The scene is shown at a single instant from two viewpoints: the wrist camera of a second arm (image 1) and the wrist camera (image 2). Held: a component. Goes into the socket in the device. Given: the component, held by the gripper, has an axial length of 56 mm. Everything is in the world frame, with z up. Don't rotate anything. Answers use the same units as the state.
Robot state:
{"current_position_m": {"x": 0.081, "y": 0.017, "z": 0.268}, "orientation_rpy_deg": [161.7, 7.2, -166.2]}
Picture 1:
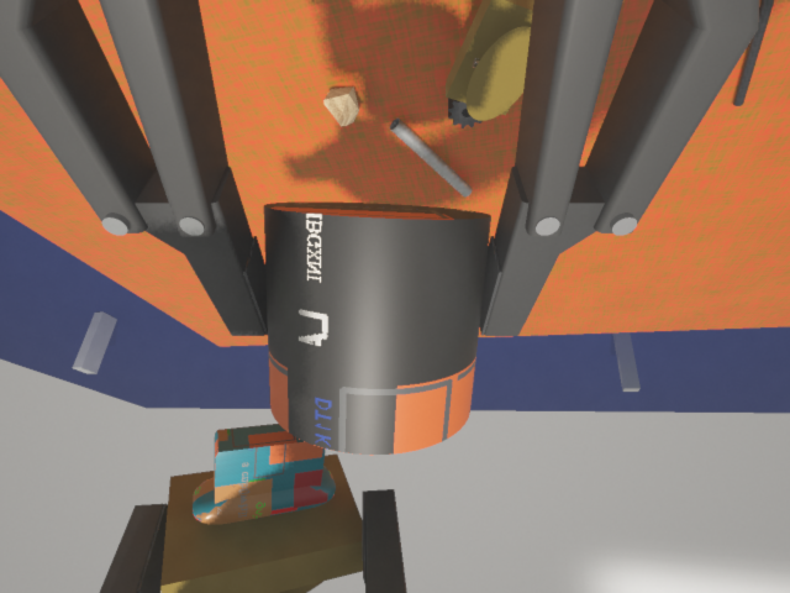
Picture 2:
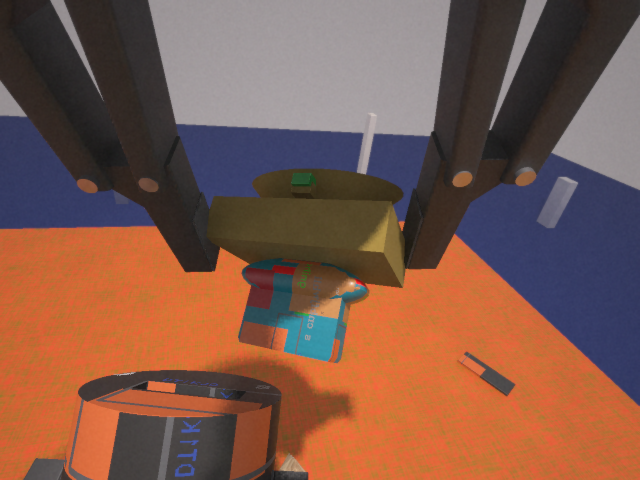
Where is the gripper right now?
{"x": 0.081, "y": 0.017, "z": 0.268}
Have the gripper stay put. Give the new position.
{"x": 0.081, "y": 0.017, "z": 0.268}
